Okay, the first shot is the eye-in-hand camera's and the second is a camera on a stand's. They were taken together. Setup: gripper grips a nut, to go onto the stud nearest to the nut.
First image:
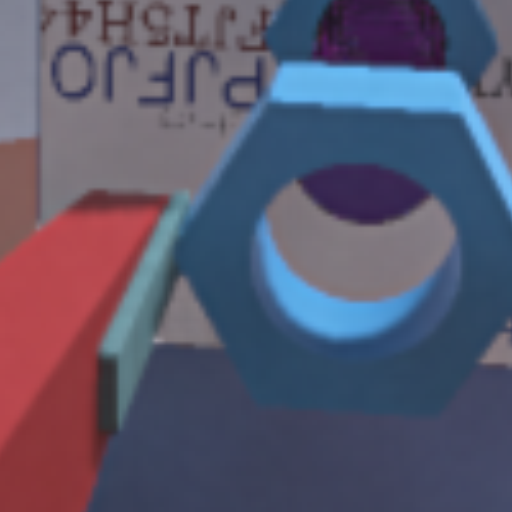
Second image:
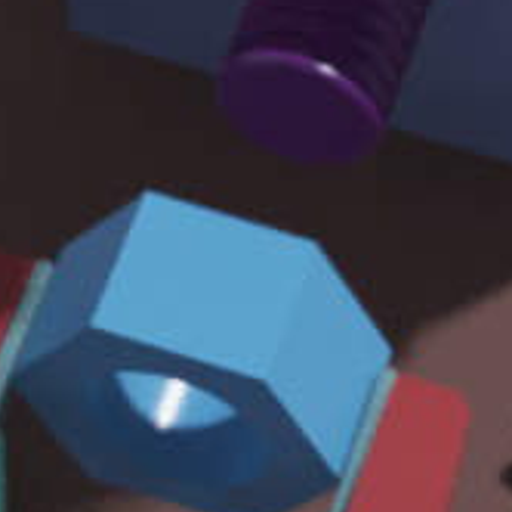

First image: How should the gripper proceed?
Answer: It's lined up and straight, so guide it straight on.
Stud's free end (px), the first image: (368,151)
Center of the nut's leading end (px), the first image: (362,212)
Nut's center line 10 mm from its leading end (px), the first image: (357,249)
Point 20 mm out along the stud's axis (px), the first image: (360,213)
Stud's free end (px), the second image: (295,114)
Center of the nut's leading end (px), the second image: (226,296)
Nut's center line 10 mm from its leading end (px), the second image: (188,394)
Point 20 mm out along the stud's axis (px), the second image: (223,299)
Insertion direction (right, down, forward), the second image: [0.32, -0.74, 0.60]
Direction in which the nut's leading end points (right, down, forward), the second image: [0.32, -0.74, 0.60]
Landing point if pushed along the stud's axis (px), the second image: (296,115)
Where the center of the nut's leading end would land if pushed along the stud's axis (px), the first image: (369,151)
